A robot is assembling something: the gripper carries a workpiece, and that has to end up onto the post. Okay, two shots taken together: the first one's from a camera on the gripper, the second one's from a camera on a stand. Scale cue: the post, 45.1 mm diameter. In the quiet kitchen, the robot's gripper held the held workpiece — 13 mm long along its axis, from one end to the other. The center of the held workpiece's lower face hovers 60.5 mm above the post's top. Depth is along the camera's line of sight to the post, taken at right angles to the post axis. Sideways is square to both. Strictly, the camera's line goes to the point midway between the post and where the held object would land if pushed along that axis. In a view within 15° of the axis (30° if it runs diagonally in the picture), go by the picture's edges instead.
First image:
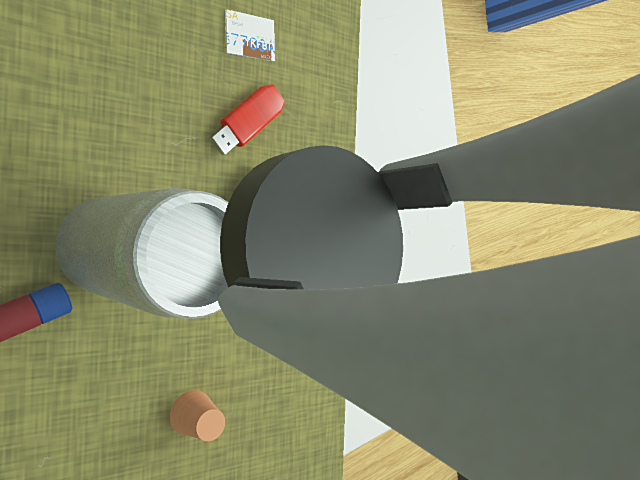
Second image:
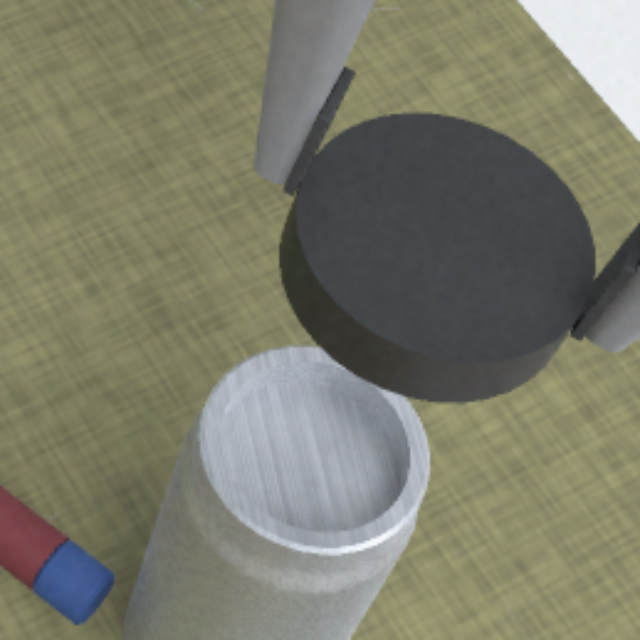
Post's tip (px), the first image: (197, 254)
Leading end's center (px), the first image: (303, 245)
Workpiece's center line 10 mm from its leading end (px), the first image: (325, 244)
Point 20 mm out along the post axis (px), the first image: (224, 257)
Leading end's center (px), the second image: (423, 276)
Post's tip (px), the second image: (315, 444)
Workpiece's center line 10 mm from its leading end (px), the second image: (440, 242)
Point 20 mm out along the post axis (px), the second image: (338, 395)
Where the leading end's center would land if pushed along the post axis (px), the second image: (343, 440)
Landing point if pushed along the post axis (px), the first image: (203, 239)
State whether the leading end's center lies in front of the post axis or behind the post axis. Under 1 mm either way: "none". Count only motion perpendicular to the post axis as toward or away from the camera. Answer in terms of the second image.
Behind
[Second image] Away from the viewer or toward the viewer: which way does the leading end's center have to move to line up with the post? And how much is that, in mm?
3.4 mm toward
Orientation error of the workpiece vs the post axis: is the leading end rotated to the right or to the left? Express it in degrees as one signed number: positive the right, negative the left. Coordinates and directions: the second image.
-1
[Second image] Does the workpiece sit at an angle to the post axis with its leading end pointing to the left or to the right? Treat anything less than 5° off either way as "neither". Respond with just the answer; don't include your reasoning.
neither
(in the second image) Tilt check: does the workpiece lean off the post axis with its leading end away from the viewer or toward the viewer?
Toward
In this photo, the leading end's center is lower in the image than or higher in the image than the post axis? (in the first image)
Higher
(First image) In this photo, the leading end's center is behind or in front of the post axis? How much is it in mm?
1.5 mm behind
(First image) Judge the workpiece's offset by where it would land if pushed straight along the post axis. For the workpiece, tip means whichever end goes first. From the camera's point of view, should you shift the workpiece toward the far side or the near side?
The near side
